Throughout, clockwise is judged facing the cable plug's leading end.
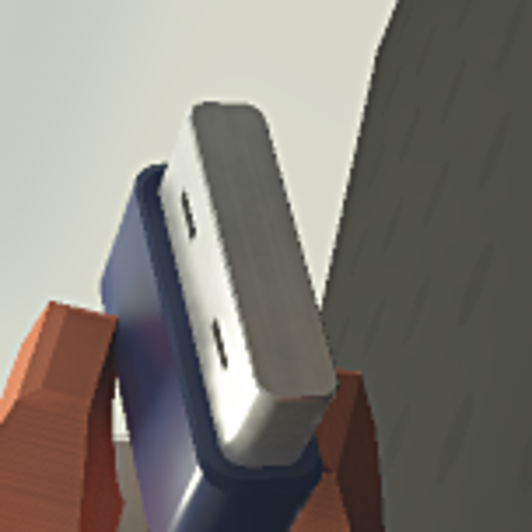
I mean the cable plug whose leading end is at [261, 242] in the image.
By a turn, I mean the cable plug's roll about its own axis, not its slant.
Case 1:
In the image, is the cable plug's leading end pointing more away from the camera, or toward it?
Toward
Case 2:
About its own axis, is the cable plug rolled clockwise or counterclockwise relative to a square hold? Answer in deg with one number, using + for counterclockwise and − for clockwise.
25
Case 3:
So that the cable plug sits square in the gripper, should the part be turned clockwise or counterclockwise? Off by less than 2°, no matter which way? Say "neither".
Clockwise
